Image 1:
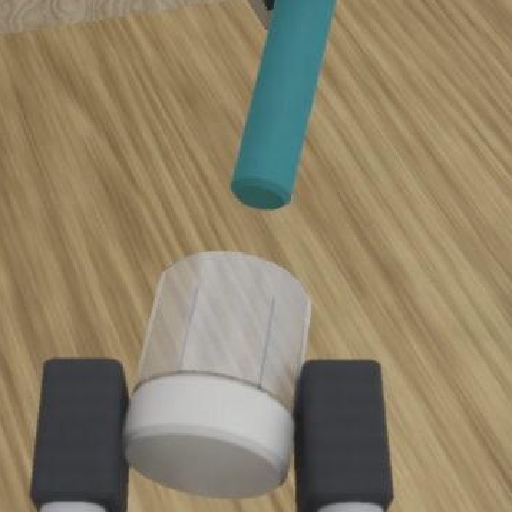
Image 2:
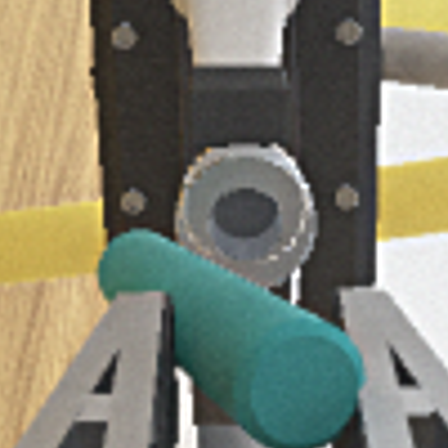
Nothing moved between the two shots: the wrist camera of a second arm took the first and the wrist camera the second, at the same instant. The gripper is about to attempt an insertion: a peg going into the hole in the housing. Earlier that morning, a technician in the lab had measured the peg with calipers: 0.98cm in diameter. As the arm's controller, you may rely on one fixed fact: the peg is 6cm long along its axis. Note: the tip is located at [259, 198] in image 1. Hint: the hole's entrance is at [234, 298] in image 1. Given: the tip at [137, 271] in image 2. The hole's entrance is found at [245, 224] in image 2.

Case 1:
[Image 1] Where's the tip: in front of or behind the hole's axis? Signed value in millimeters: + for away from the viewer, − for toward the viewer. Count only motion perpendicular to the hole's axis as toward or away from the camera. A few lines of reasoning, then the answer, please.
Tip at [259, 198], hole at [234, 298]
Gap along the axis ≈ 28.1 mm
Pushed straight in, it lands at [231, 350]
Its miss has a component of 51.3 px away from the viewer
Scale that way ≈ 3.99 px/mm
Offset = 51.3 / 3.99 = 12.9 mm
=> 12.9
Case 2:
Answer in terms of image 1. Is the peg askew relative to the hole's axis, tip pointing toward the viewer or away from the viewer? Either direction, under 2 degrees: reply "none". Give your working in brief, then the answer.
Tip at [259, 198]
30 mm back along its center line: [298, 30]
If it were straight, that would be at [283, 65]
The difference has a component of 42.2 px toward the viewer
At about 5.03 px/mm, that's 42.2 / 5.03 = 8.4 mm
Its back end leans asin(8.4 / 30) = 16° that way, so its tip points away from the viewer
=> away
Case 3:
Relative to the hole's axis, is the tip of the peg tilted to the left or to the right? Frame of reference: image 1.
left
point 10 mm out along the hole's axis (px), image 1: [246, 237]
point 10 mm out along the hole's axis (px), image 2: [246, 237]
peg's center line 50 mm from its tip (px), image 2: [264, 361]
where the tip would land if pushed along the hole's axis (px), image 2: [153, 227]
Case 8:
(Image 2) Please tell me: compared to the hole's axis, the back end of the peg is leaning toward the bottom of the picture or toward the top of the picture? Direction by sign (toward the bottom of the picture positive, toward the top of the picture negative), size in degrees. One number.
-4
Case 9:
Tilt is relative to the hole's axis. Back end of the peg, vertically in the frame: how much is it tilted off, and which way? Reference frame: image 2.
4°, up
